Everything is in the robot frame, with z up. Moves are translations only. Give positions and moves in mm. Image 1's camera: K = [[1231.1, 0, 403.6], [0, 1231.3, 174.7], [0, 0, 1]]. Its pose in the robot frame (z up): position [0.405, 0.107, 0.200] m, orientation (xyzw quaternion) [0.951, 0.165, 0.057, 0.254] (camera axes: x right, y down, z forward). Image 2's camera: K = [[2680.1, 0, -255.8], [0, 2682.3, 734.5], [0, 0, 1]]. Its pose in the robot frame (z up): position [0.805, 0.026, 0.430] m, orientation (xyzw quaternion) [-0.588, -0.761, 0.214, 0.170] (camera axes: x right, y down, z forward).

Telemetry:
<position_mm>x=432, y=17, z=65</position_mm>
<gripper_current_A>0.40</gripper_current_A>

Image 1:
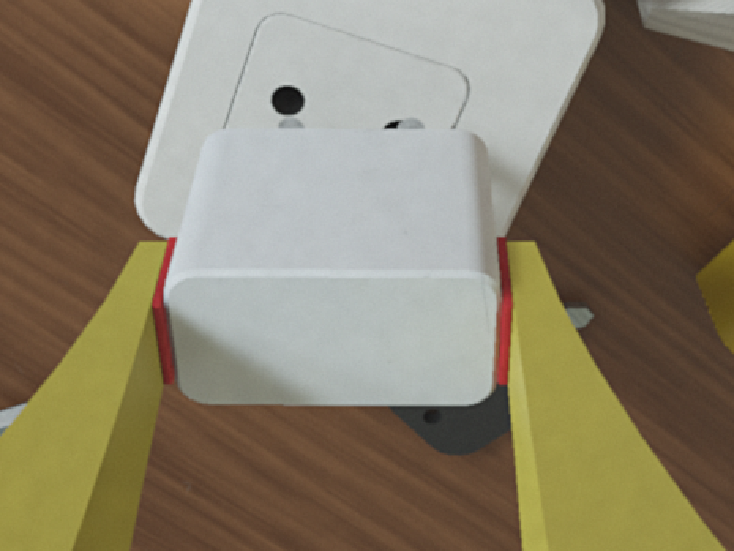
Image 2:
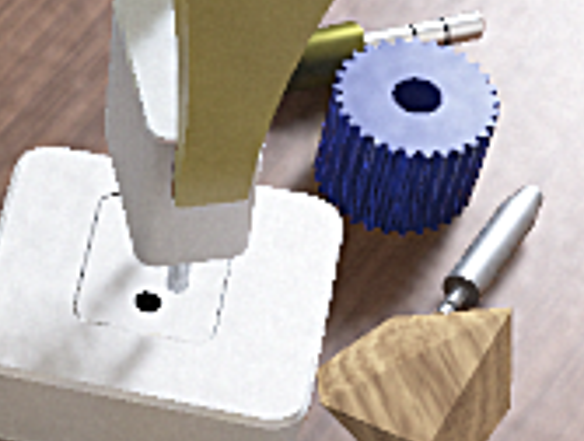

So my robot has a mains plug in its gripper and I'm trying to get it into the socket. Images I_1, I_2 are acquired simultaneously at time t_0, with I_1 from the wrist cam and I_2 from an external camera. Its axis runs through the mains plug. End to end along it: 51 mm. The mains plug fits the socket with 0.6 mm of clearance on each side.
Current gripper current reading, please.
0.40 A
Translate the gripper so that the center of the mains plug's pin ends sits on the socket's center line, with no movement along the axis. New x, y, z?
x=431, y=15, z=65
